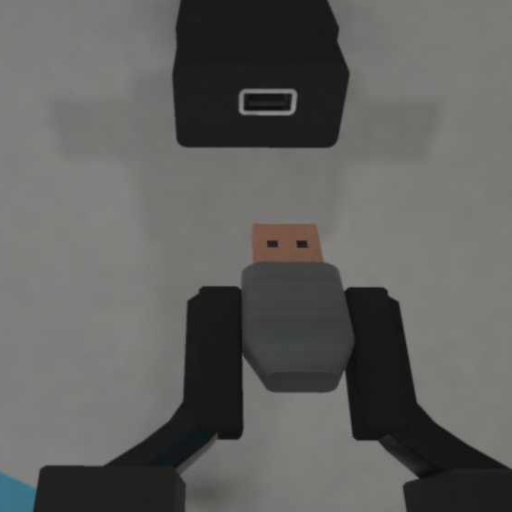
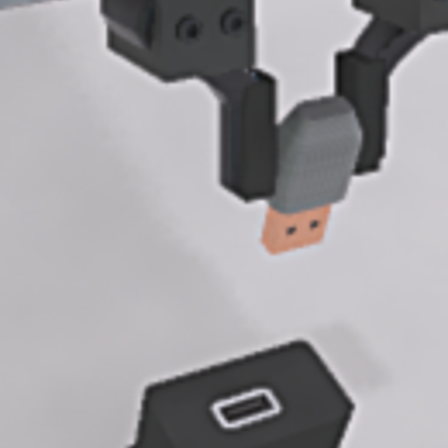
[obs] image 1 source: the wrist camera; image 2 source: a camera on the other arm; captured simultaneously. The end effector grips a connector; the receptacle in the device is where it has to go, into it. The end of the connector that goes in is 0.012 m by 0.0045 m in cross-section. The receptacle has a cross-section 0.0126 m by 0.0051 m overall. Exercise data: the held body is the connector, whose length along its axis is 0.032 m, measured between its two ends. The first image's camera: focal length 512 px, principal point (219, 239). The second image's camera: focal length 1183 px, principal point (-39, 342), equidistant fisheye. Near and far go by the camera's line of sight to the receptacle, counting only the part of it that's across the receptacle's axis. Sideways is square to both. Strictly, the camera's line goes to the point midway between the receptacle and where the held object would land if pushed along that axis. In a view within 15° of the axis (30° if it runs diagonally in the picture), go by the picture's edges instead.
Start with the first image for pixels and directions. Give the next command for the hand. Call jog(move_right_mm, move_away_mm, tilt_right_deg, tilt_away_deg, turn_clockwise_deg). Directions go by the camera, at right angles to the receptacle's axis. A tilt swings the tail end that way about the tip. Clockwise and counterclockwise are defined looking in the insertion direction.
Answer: jog(0.0, 0.0, 0, 0, 0)
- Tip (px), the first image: (283, 231)
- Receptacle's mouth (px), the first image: (267, 102)
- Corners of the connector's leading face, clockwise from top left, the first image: (252, 222), (316, 223), (313, 240), (251, 240)
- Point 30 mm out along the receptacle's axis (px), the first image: (275, 169)
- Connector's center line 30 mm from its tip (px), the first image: (300, 369)
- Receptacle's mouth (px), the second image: (246, 408)
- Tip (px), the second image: (291, 242)
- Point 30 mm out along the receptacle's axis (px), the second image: (272, 315)
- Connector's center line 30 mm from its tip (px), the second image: (321, 117)
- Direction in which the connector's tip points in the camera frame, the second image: [0.00, 0.67, 0.74]
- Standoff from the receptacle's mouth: 50.4 mm
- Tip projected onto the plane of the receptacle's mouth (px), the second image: (246, 408)
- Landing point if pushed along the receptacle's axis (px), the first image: (267, 102)

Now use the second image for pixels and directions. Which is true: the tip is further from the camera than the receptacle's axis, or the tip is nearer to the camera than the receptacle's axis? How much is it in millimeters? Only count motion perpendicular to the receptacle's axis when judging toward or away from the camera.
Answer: 0.0 mm
